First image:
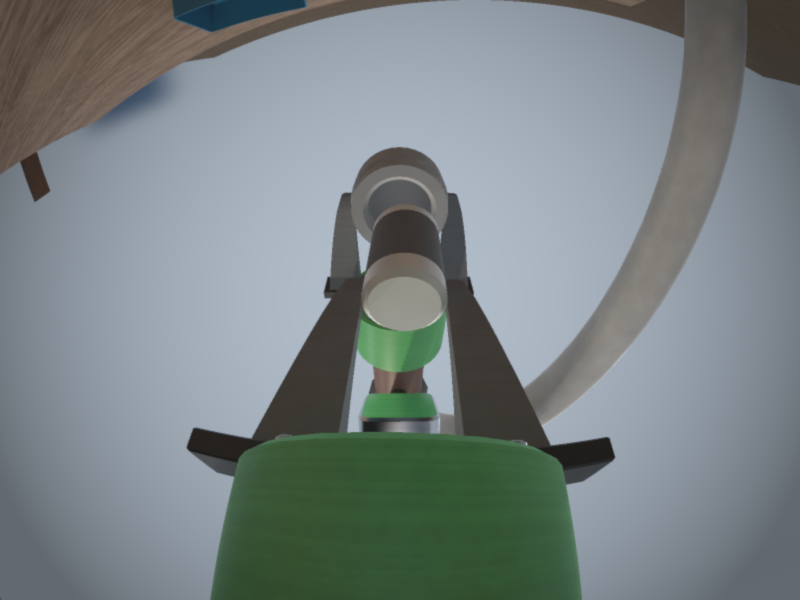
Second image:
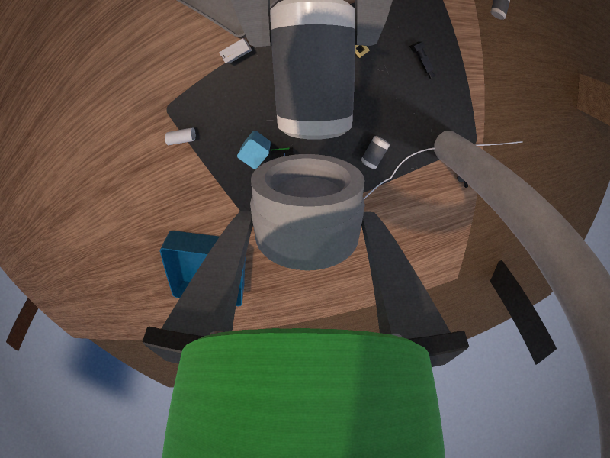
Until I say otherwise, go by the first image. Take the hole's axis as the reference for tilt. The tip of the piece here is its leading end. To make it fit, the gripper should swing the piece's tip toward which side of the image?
Left
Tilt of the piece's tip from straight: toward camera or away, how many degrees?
Toward, 2°
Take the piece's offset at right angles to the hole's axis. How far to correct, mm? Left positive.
2.3 mm
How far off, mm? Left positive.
-2.3 mm
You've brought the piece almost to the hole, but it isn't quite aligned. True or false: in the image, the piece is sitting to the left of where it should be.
False
